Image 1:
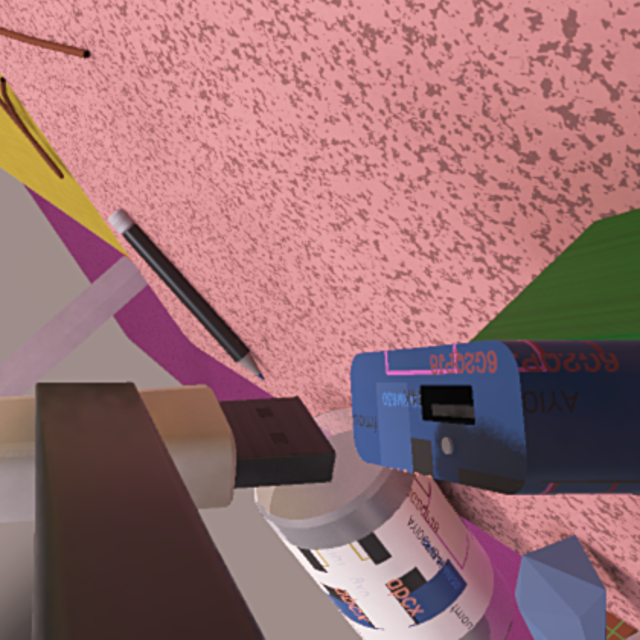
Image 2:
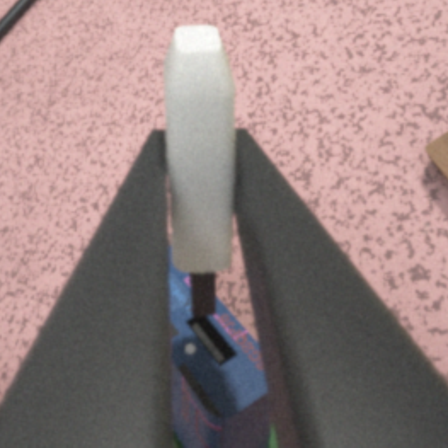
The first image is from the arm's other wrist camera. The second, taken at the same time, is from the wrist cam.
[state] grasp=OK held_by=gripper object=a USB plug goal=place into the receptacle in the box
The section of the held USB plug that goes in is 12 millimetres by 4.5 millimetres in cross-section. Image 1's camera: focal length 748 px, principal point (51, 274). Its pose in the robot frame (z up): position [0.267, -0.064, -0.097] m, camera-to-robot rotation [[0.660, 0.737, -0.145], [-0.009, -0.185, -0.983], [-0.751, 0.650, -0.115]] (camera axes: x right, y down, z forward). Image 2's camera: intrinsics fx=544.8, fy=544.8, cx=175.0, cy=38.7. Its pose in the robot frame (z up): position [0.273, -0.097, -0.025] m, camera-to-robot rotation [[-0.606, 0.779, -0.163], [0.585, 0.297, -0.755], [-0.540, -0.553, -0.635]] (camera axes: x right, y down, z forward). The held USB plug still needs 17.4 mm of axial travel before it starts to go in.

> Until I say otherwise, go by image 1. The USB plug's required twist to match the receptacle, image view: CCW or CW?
CCW

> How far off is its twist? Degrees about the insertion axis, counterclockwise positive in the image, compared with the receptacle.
-32

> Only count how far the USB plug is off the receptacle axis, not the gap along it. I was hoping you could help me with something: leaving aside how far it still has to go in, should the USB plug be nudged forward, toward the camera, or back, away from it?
back

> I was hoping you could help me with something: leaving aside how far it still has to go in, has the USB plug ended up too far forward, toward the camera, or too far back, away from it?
forward

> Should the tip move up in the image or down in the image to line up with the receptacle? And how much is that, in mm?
4 mm up

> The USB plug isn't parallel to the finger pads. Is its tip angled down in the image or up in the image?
Up

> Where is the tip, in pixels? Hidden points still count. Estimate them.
(315, 437)

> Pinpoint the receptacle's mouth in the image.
(445, 403)

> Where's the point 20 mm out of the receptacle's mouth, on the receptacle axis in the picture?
(289, 404)

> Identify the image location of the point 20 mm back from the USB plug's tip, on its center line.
(155, 447)

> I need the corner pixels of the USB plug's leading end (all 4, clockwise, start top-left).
(299, 395), (337, 452), (332, 483), (296, 424)

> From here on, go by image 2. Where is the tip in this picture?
(201, 288)

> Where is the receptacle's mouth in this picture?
(210, 337)

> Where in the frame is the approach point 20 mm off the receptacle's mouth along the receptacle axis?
(214, 265)

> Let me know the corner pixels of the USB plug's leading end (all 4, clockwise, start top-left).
(188, 264), (210, 263), (216, 316), (191, 317)

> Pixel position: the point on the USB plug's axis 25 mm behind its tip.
(199, 185)

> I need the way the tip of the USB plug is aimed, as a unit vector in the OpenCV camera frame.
[0.03, 0.90, 0.43]

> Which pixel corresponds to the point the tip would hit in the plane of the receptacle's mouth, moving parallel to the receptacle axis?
(198, 351)

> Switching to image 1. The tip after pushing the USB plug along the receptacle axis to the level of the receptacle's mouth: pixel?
(453, 436)

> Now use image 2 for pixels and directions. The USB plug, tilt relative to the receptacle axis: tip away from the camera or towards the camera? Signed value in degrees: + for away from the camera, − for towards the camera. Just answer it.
2
